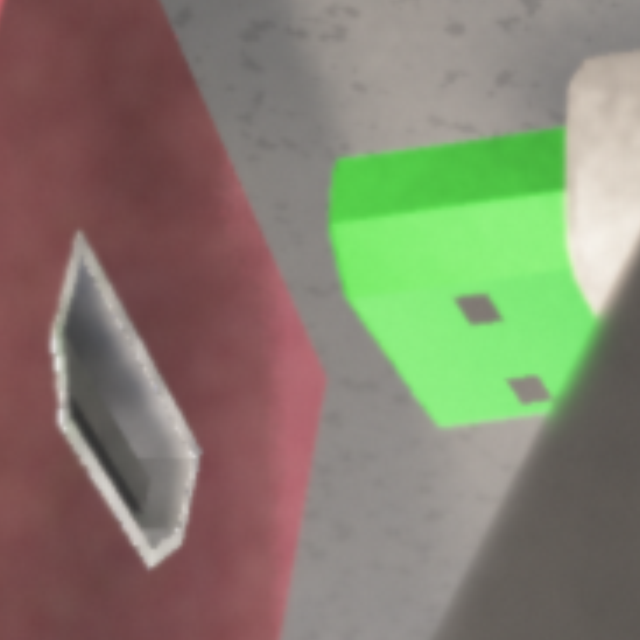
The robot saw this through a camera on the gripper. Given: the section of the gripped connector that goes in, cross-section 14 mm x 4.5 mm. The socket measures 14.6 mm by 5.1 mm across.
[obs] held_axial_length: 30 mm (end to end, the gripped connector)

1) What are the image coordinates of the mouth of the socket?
x=126, y=423

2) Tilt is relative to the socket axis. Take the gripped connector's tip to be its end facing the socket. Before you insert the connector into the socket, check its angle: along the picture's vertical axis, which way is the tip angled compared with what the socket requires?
Down

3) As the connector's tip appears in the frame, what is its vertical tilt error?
Tip tilted down

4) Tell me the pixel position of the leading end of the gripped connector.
x=394, y=312

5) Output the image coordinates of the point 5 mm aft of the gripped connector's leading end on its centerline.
x=526, y=294

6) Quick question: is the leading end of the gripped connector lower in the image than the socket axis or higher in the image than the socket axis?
Higher

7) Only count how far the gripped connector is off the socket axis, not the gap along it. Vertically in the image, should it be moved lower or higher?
Lower

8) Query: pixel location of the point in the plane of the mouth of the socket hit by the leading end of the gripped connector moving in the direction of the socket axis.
x=151, y=312

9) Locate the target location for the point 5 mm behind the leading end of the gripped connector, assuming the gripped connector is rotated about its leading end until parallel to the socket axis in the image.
x=529, y=312

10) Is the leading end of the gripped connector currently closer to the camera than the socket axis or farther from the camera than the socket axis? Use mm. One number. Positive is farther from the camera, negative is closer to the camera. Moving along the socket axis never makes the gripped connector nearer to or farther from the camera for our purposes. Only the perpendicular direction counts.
+2.4

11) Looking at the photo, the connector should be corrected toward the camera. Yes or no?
Yes

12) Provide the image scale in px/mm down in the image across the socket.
28.0
